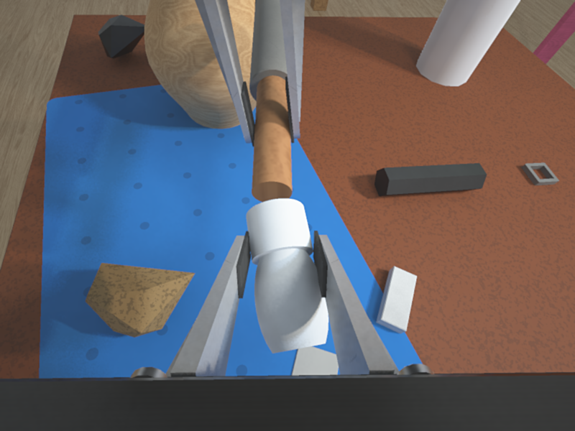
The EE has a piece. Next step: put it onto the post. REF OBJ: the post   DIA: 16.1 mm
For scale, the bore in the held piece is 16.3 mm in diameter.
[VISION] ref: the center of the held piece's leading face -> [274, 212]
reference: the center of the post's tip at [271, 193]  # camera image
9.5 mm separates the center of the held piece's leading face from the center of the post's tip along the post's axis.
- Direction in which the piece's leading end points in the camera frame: [-0.17, -0.90, 0.41]
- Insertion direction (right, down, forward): [-0.01, -0.87, 0.49]
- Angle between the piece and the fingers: 46°
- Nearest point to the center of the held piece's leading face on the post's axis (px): [271, 214]
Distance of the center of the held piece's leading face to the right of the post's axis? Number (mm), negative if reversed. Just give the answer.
1.2
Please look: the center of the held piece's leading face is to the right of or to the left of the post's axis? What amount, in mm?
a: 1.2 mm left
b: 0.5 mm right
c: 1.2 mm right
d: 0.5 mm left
c
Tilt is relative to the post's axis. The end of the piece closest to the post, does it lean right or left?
It leans left.
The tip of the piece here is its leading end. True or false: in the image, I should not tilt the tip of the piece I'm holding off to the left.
True
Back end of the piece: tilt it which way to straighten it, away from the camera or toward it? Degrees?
Toward the camera, 4°
